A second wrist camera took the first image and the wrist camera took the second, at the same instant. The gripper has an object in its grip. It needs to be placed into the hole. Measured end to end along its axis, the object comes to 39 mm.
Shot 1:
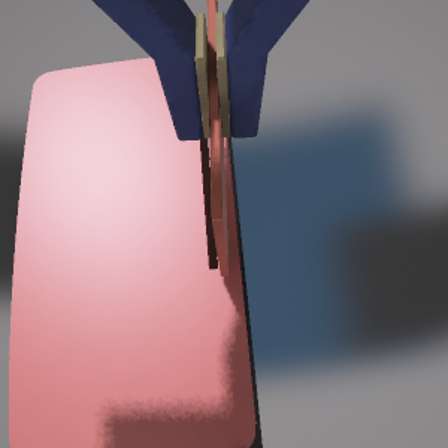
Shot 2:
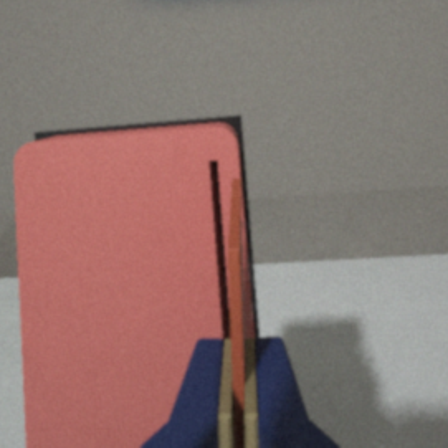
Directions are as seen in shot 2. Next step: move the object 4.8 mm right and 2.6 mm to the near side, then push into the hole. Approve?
Not yet. That move goes the wrong way. Swing the object's tail end 6.7 degrees to the near side, pivoting on its leading end. Roll it 2.9 degrees counterclockwise, as seen from its tail end. Move the object 4.8 mm left and 2.6 mm to the near side. Then push it straight in.
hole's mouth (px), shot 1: (205, 159)
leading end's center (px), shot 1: (220, 157)
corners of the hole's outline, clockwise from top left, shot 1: (195, 74), (203, 73), (218, 267), (208, 267)
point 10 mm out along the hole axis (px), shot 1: (202, 139)
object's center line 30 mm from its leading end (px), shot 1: (215, 97)
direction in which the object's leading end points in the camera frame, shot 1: [0.01, 0.25, 0.97]
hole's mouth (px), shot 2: (223, 288)
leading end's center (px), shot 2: (240, 309)
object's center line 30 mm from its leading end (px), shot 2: (240, 399)
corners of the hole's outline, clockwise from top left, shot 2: (209, 162), (217, 161), (238, 420), (229, 421)
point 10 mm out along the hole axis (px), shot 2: (221, 305)
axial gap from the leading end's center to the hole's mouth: 5.2 mm
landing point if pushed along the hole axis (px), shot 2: (240, 300)
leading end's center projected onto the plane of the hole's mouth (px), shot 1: (221, 168)

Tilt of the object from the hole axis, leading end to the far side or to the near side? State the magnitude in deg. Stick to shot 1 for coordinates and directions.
far side, 6.8 degrees
